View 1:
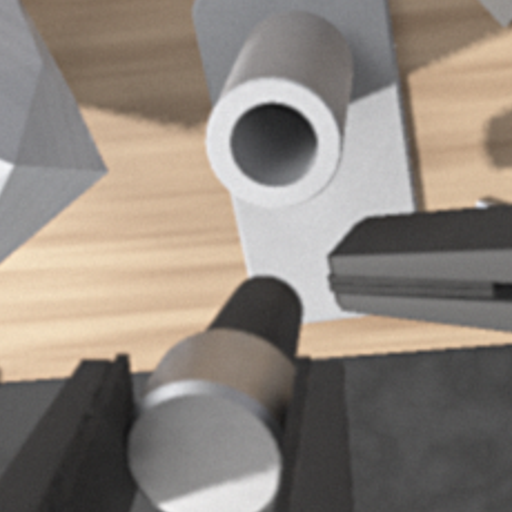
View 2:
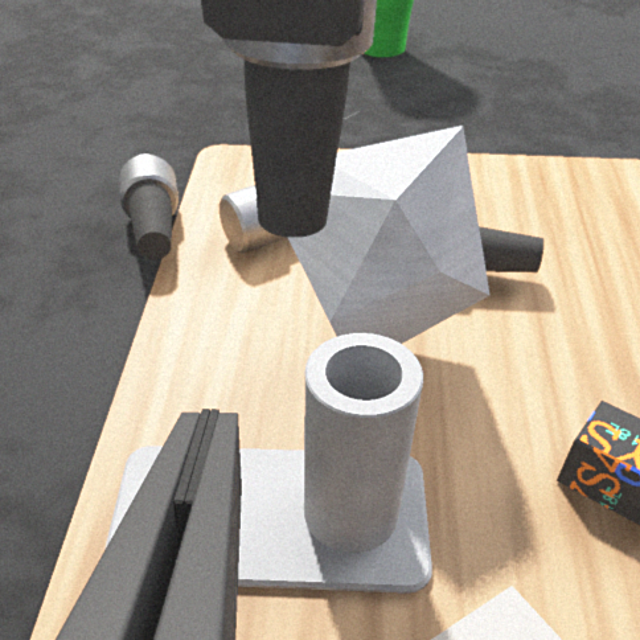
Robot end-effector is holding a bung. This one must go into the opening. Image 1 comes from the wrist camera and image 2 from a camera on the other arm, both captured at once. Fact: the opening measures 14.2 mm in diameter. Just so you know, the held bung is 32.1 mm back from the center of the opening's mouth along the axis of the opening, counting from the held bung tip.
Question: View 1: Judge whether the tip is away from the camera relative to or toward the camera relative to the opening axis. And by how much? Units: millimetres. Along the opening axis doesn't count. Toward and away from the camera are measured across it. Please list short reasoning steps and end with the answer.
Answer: View 1: tip at [266, 308], opening at [274, 145]
View 2: tip at [292, 219], opening at [363, 371]
Let g be the gap along the axis, d the offset away from view 1's camera, and s the offset to the right in view 1
s ≈ 4.9 mm
In view 1 it looks 21.8 mm out along the axis: 0.34 g + 0.94 d - 0.04 s = 21.8
In view 2 it looks 22.0 mm out along the axis: 0.7 g + 0.23 d - 0.67 s = 22.0
Solving: g = 32.3 mm, d = 11.7 mm
So: Away, 11.7 mm
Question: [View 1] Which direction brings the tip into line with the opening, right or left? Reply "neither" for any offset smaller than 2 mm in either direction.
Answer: Left
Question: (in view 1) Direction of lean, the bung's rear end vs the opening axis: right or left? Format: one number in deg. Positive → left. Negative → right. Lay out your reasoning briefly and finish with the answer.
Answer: Tip at [266, 308]
30 mm back along its center line: [221, 418]
If it were straight, that would be at [241, 422]
The difference has a component of 20.2 px left
At about 8.56 px/mm, that's 20.2 / 8.56 = 2.4 mm
Its rear end leans asin(2.4 / 30) = 5° that way, so its tip points right
So: 5
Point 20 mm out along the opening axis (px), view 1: [260, 190]
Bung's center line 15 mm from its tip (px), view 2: [295, 121]
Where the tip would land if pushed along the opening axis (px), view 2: [293, 368]
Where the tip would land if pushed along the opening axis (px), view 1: [286, 220]
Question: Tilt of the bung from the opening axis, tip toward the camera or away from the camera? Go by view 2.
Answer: Toward
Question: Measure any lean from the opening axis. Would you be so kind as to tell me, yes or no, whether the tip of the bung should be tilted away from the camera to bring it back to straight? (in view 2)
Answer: Yes
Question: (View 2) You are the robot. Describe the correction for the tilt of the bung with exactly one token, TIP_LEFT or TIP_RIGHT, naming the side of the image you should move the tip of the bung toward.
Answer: TIP_RIGHT
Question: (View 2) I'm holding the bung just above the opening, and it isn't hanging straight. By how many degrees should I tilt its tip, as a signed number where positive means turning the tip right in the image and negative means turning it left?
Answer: 2°
